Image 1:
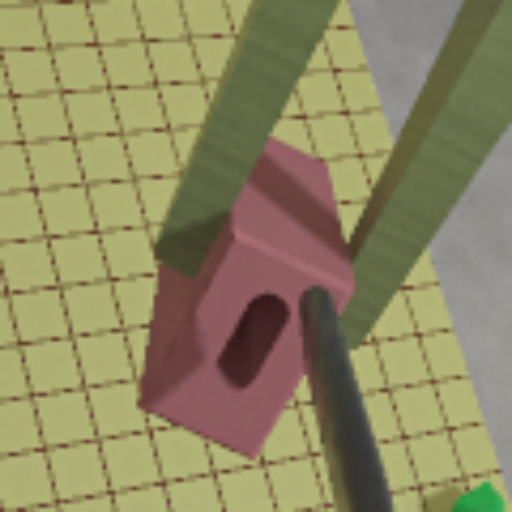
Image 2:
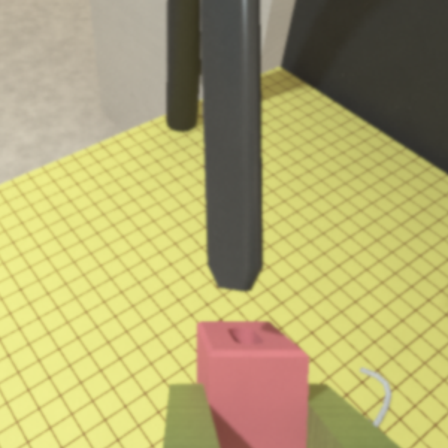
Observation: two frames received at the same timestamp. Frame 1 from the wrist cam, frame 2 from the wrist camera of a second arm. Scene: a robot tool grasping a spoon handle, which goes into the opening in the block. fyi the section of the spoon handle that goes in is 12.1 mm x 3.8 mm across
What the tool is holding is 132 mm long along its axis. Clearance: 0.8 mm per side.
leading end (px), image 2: (234, 289)
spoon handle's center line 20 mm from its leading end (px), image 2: (232, 168)

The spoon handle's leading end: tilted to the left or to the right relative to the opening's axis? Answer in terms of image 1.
left

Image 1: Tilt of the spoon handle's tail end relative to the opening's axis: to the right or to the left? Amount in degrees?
2.4° right

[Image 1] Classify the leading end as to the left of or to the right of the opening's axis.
right
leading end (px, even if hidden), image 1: (315, 324)
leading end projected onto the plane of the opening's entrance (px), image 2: (233, 347)
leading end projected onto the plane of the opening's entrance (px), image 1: (311, 294)
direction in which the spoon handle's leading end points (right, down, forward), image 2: [0.04, 0.99, 0.13]
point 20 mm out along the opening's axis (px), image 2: (246, 229)
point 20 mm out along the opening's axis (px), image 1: (253, 412)
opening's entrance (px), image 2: (244, 335)
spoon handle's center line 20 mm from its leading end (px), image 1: (334, 398)

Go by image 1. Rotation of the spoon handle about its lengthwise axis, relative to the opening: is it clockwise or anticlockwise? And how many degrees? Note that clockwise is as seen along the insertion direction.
34.0° anticlockwise

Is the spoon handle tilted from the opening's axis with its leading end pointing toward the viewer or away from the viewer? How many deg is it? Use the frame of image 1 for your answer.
0.3° toward
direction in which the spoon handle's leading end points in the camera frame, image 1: [0.01, -0.42, 0.91]
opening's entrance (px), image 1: (251, 342)

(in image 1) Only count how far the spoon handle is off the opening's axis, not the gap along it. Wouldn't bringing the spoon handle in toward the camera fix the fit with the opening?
No

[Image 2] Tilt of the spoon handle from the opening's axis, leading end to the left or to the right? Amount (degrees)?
2.0° right

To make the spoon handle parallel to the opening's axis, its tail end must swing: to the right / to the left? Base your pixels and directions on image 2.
right
